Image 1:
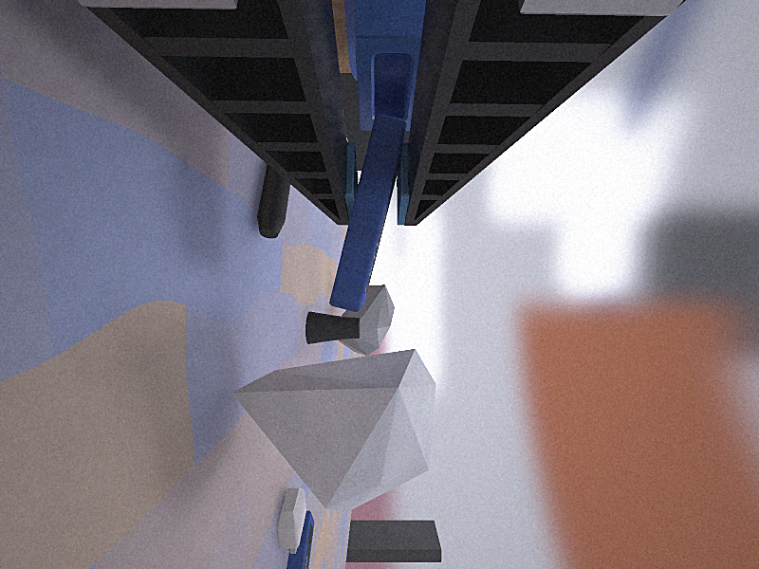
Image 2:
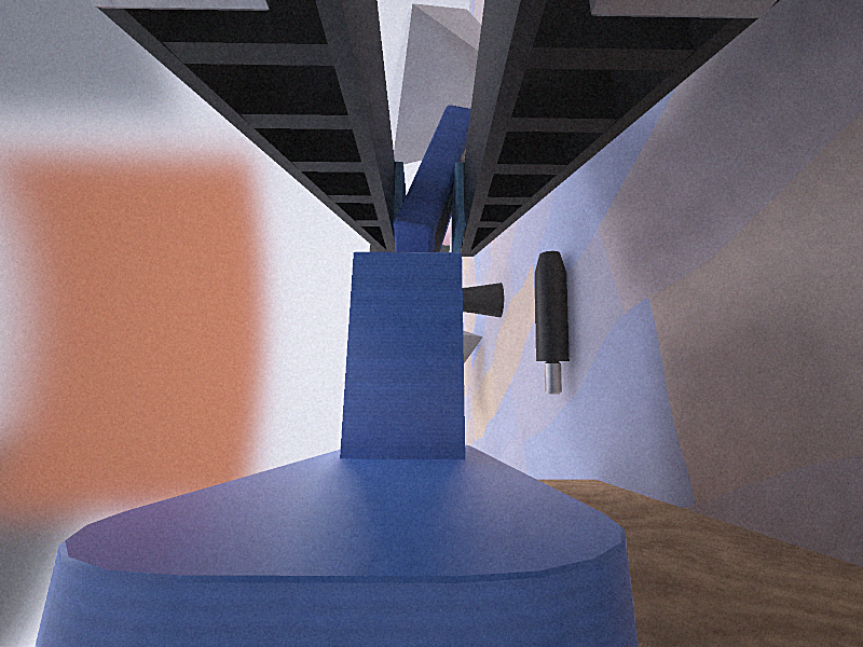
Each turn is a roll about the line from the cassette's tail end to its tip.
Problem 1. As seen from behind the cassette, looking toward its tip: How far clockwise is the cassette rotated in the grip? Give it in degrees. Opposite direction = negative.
-2
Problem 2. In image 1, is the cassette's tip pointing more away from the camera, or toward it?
Away
